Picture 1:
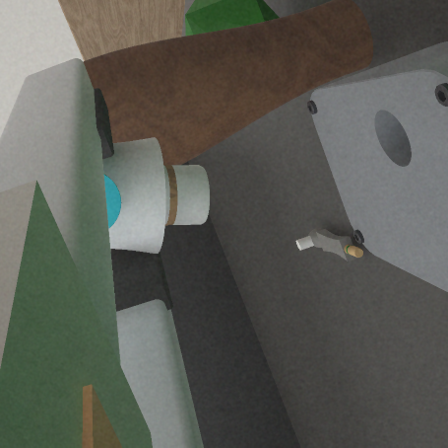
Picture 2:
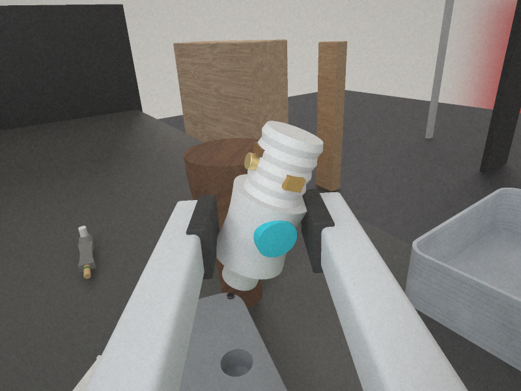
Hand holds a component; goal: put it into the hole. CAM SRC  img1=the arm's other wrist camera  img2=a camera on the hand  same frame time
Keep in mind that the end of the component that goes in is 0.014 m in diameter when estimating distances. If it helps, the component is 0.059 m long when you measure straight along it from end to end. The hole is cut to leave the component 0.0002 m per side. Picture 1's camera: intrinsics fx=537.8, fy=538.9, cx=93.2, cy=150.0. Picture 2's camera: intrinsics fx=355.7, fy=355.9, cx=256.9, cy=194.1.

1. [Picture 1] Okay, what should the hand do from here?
Tilt the component's rear end 18.7° toward the bottom of the picture and 10.6° further from the camera, pivoting on its tip. Move the component 2.8 mm toward the bottom of the picture and 4.5 mm further from the camera. Then push it straight in.
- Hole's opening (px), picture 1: (392, 138)
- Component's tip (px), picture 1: (201, 194)
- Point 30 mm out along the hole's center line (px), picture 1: (272, 181)
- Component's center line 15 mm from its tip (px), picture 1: (139, 195)
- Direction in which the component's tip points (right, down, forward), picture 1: [1.00, -0.01, 0.07]
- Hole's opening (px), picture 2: (236, 362)
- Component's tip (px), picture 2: (239, 278)
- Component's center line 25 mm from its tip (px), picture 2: (260, 223)
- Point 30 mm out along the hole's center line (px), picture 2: (231, 309)
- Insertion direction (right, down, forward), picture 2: [0.05, 0.91, 0.42]
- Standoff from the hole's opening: 47.4 mm
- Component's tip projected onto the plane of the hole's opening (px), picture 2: (247, 366)
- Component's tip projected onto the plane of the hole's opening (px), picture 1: (395, 124)
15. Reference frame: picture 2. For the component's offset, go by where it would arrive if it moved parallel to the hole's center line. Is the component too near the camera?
Yes
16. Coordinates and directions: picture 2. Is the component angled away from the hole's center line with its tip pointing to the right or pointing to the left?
Left
